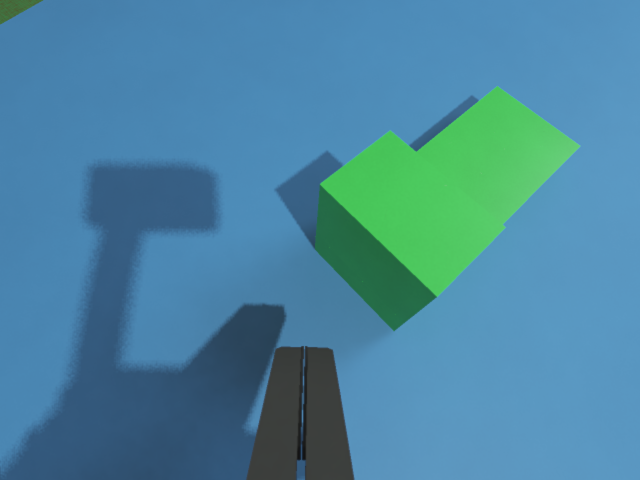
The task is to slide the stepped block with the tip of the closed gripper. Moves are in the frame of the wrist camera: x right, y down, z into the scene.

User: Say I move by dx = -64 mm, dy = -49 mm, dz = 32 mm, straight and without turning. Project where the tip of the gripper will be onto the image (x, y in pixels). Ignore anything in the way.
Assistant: [131, 191]

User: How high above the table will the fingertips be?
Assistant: 32 mm

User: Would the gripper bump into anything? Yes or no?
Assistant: No

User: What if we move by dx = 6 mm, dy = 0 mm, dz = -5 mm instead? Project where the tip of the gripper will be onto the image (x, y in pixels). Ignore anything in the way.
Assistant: [326, 358]

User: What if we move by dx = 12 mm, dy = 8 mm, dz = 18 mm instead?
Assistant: [343, 360]

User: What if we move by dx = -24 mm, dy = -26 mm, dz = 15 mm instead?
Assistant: [231, 256]
